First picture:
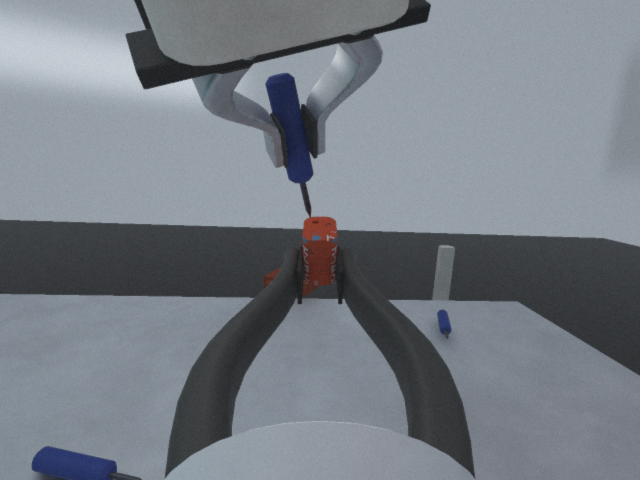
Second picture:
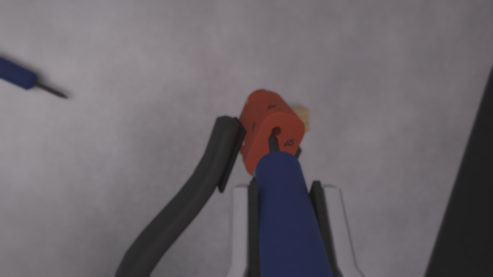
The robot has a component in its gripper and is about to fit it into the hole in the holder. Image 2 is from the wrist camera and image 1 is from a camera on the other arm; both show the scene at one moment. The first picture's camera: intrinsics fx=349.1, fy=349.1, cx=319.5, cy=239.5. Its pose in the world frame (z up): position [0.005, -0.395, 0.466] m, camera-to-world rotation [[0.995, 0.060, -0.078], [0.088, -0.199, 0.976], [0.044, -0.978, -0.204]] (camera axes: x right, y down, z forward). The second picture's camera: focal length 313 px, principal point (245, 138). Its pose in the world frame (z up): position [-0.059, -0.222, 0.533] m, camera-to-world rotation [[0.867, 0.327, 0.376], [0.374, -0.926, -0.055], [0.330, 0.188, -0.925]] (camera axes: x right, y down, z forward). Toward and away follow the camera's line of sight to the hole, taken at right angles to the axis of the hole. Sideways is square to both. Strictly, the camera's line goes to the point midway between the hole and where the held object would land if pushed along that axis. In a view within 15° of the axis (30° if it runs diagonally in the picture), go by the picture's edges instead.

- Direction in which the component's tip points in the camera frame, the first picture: [0.18, 0.83, 0.53]
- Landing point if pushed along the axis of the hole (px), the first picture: (310, 222)
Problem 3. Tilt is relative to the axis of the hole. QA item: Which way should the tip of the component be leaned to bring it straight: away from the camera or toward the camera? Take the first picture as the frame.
The tip should be leaned 4° toward the camera.
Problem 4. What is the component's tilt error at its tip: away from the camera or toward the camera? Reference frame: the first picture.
The tip is off by 4° away from the camera.
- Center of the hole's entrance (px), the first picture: (315, 222)
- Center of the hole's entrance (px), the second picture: (276, 131)
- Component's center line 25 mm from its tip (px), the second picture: (279, 176)
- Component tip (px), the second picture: (271, 133)
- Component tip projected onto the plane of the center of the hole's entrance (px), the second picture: (269, 129)
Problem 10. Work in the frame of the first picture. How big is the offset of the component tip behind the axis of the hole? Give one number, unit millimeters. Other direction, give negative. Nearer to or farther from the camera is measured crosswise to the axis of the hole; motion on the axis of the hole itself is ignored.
-0.1
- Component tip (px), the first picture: (310, 217)
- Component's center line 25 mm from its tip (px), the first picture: (299, 170)
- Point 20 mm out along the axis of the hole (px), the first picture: (315, 184)
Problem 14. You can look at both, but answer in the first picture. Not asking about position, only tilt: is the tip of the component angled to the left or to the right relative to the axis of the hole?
Right
